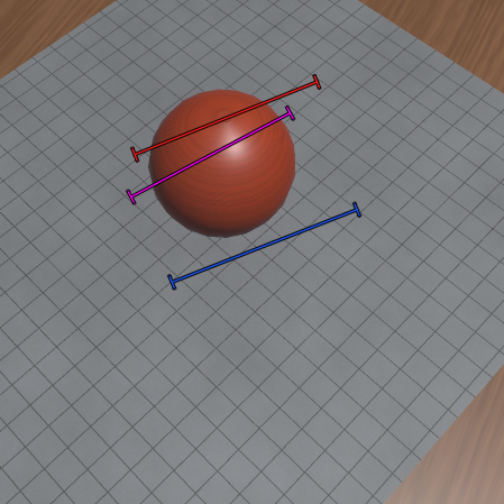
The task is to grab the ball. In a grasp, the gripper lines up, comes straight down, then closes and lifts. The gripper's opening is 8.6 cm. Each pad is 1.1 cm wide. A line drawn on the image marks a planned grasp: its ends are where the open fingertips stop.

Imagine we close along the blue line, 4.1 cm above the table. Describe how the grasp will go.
The fingers miss it, and close on air.
